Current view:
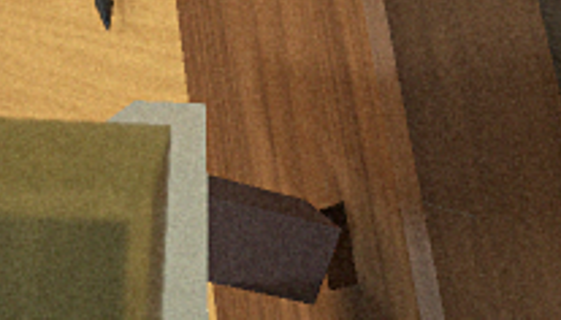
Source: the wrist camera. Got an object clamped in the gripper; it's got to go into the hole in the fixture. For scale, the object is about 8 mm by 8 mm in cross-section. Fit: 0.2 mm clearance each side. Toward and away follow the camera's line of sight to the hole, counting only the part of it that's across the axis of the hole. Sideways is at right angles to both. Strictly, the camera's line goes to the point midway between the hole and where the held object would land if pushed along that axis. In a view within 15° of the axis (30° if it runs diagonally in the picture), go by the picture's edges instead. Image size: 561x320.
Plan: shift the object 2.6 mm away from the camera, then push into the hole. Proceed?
No. Tilt the object's tail end 17 degrees down in the image and 14 degrees away from the camera, pivoting on its tip. Turn it 28 degrees counterclockwise, as seen from its tail end. Then make that move, and push it straight in.
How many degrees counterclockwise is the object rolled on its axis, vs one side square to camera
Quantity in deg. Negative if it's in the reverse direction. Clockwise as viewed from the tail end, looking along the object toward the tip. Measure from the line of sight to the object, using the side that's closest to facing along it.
-16
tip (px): (311, 251)
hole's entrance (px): (336, 246)
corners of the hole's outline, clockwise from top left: (316, 210), (343, 201), (358, 284), (329, 291)
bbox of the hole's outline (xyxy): [316, 201, 358, 291]
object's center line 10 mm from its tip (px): (232, 232)
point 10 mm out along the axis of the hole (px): (250, 260)
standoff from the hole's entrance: 4.0 mm
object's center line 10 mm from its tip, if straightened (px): (222, 266)
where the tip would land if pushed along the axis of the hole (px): (345, 245)
